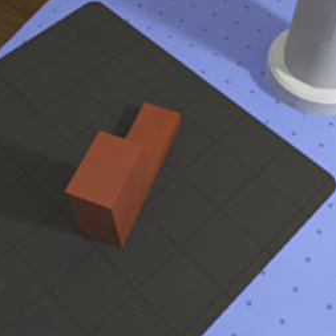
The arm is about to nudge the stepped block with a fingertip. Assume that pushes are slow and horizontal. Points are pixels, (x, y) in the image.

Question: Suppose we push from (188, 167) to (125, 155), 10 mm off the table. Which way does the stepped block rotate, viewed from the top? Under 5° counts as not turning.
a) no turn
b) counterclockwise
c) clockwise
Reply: b
